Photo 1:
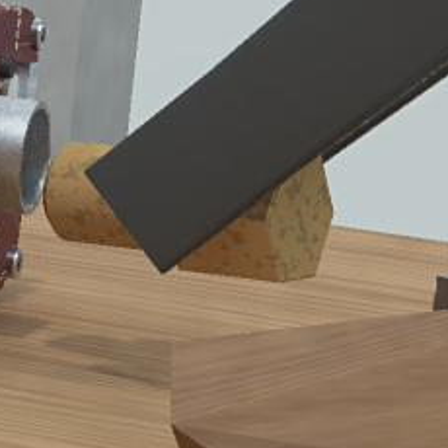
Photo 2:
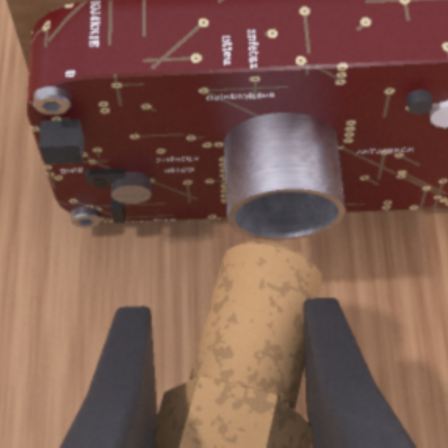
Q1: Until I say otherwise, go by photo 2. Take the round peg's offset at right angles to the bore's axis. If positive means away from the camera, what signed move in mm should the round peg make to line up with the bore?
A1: -4.6 mm
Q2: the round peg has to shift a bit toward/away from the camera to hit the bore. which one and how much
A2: toward, 4.6 mm
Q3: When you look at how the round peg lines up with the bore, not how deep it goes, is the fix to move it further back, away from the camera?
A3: No
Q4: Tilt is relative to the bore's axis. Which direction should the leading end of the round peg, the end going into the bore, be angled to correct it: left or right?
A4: left
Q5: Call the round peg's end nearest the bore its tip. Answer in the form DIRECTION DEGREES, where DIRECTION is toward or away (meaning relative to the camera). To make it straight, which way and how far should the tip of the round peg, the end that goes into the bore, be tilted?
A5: toward 5
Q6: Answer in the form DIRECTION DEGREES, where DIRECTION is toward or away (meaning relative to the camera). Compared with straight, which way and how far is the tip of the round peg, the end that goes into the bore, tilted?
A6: away 5
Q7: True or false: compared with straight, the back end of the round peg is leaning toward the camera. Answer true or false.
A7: true
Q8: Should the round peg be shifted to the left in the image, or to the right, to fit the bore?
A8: It should be shifted to the right.
